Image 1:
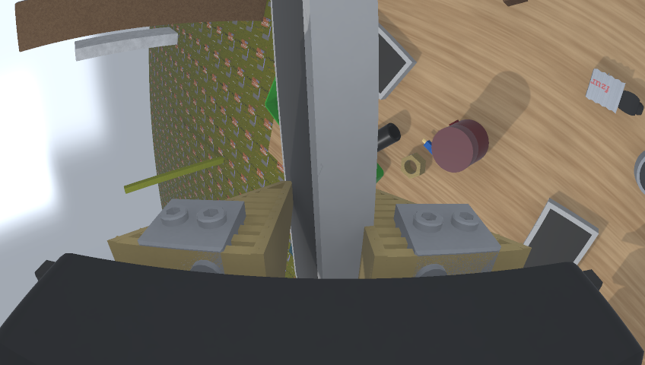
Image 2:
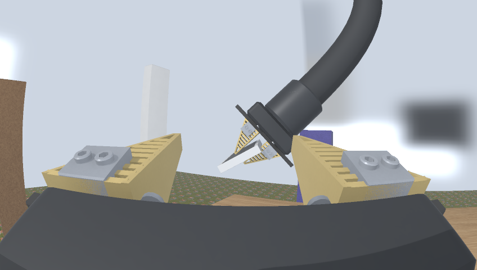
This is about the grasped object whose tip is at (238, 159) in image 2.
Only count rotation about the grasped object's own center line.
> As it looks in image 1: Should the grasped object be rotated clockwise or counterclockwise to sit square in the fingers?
Clockwise
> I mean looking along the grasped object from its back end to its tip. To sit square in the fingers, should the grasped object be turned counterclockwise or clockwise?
Clockwise
